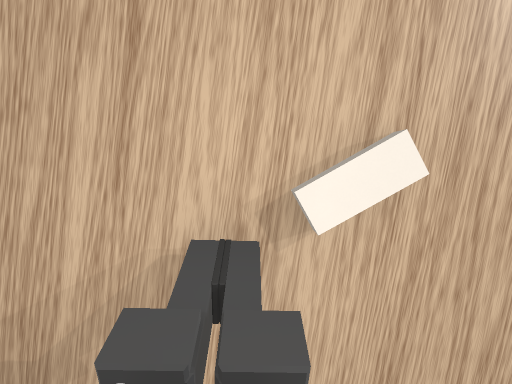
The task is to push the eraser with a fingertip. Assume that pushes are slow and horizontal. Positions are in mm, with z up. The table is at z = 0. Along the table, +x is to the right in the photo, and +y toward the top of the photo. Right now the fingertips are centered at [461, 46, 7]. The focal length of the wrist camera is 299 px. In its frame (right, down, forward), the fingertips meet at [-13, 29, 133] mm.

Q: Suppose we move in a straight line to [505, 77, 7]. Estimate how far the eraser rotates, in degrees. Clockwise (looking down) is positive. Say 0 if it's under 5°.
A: 13

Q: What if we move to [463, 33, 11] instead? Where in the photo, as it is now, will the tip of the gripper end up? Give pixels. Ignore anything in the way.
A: [228, 288]

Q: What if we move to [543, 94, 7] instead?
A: [411, 147]
